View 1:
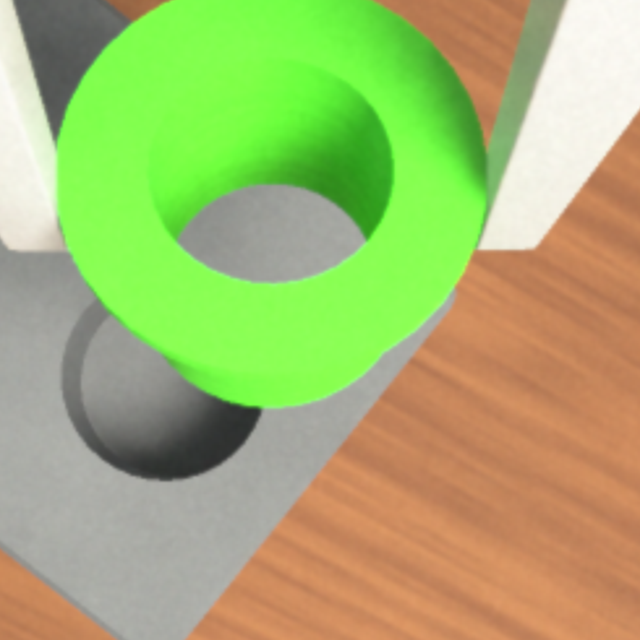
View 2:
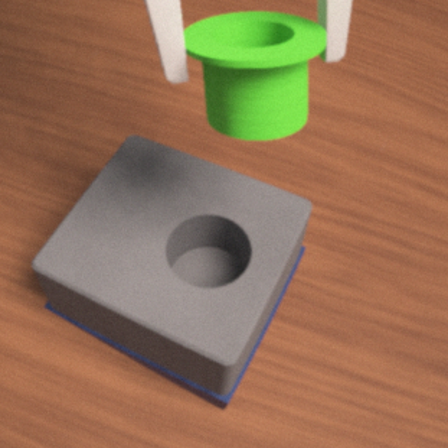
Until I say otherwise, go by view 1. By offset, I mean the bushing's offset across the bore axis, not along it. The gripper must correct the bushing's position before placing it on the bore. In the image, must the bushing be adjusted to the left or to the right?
To the left

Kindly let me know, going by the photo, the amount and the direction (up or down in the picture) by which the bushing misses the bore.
Up, 8.9 mm

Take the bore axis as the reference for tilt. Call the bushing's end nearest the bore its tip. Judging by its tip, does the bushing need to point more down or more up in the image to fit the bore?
up

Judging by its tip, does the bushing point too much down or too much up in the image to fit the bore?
down

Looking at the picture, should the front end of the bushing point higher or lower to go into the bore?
higher
